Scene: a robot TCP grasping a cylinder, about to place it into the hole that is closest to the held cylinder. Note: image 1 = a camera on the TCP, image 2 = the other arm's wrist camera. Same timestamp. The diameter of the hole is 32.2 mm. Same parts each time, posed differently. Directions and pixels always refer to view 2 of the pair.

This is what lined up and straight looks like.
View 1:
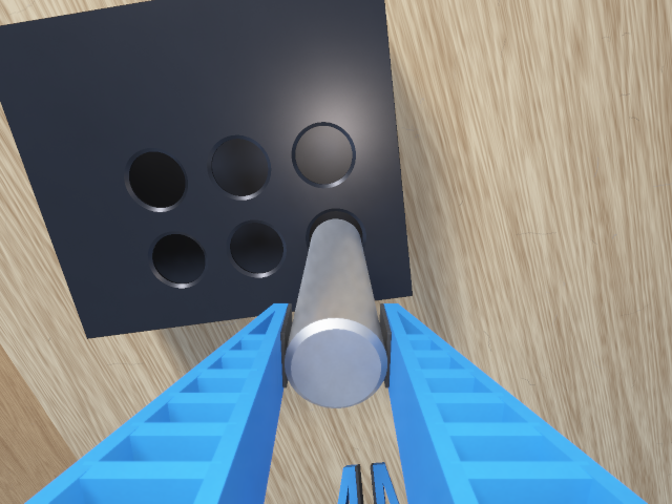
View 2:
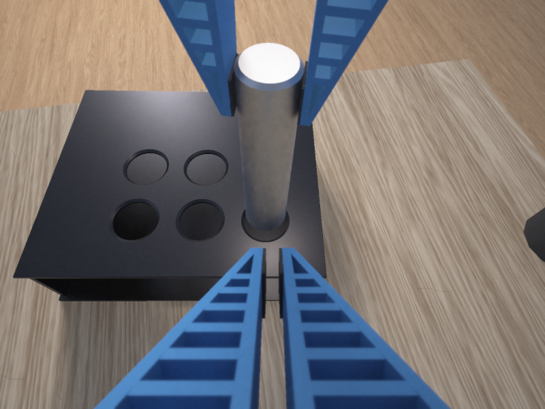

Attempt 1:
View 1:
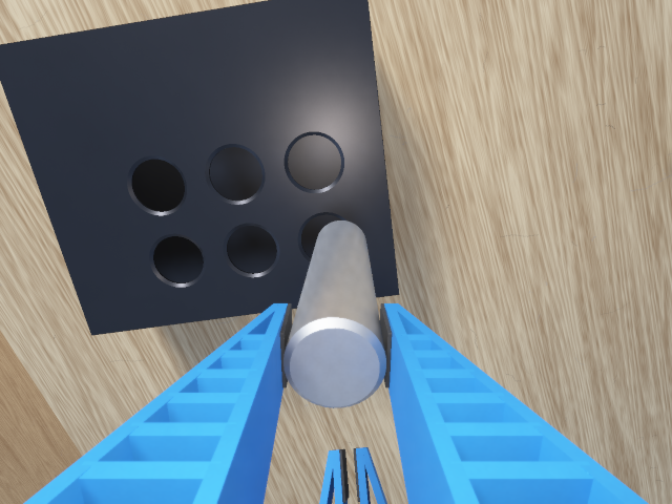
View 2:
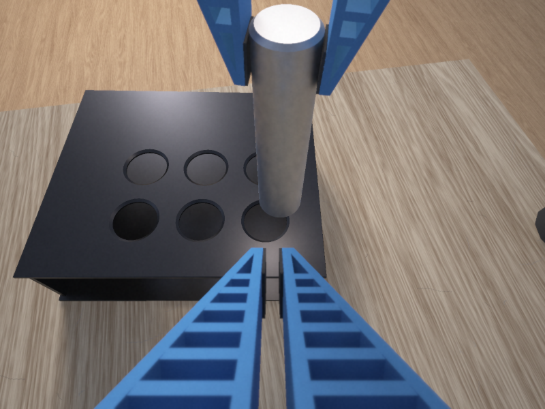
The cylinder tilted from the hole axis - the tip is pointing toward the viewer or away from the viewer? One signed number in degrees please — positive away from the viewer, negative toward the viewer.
-0.3

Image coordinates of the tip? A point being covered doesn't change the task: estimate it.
x=279, y=200

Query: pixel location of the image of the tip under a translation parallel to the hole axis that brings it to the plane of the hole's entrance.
x=278, y=216

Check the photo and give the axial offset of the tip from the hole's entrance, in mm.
23.3

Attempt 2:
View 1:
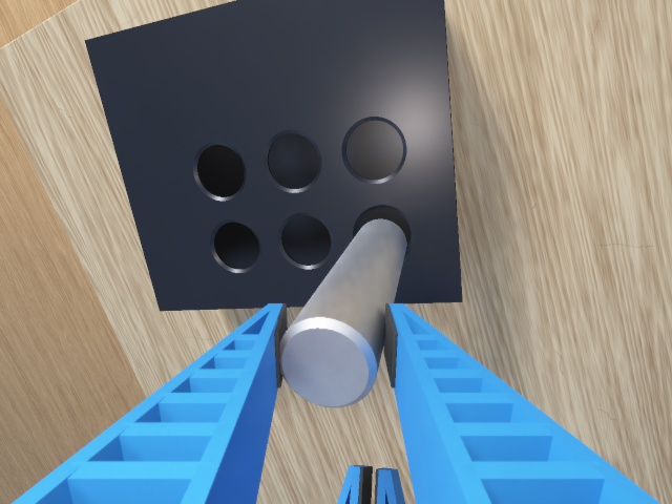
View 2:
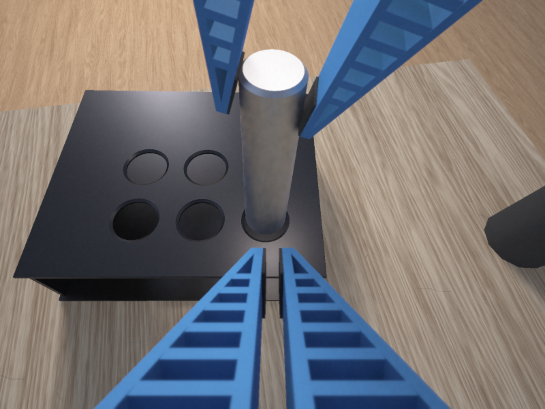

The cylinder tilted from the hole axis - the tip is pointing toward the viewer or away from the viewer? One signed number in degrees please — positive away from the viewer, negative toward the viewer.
+0.2

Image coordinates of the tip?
x=265, y=217

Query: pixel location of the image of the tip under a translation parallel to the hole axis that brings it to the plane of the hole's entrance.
x=265, y=222

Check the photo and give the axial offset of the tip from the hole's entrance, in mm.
8.1

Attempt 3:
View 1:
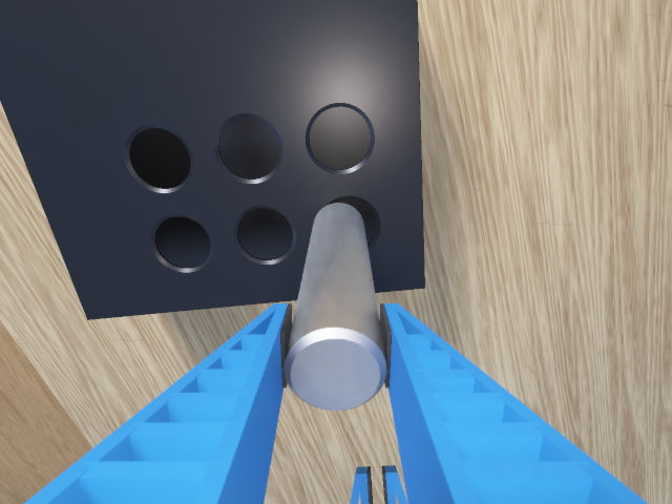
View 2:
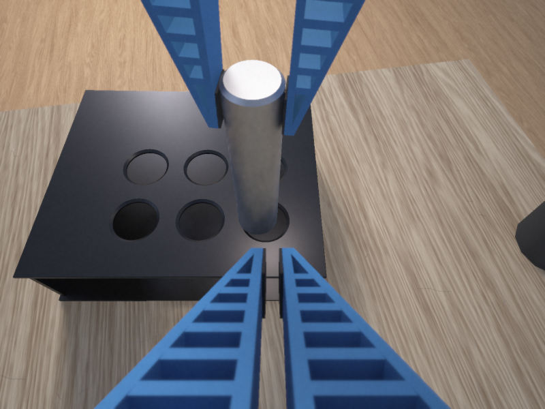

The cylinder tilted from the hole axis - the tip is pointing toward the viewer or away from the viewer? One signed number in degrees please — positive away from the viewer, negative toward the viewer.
+0.2

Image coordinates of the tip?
x=257, y=218

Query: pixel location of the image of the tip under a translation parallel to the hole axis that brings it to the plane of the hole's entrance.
x=257, y=218

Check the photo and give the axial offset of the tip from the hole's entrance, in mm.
0.3
